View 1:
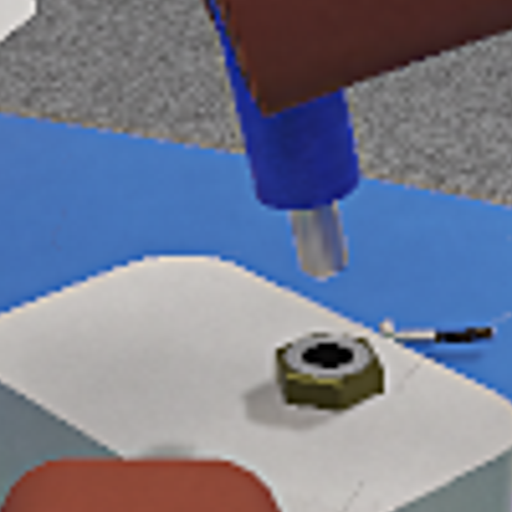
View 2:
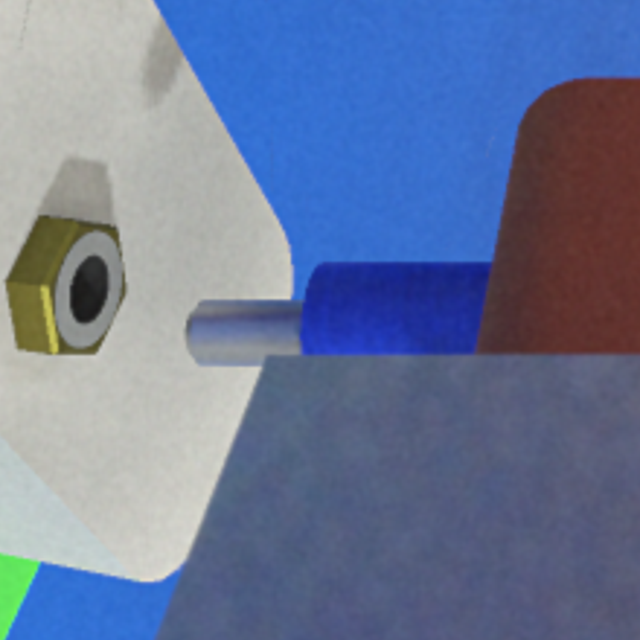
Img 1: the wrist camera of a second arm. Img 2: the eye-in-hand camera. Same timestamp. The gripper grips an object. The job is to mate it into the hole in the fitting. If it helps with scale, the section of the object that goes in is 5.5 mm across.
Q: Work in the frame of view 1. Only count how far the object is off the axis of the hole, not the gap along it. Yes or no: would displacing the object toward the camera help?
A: Yes
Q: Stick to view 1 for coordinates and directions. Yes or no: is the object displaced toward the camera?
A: No
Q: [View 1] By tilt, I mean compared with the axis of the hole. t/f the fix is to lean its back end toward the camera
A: false
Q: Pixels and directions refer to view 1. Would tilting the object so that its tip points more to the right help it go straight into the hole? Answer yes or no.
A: no
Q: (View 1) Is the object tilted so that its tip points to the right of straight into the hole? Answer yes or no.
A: yes
